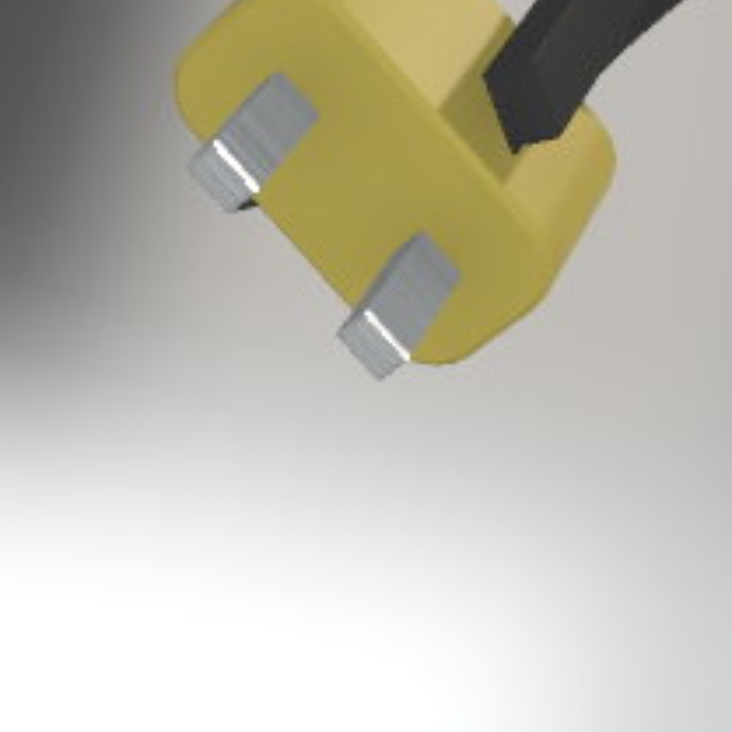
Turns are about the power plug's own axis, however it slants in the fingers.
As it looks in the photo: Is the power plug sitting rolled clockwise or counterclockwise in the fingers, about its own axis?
counterclockwise

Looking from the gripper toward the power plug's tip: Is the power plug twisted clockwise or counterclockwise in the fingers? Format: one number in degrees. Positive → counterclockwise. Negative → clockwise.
-23

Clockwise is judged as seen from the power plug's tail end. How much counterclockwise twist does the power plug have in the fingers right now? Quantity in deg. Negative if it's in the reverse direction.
-23
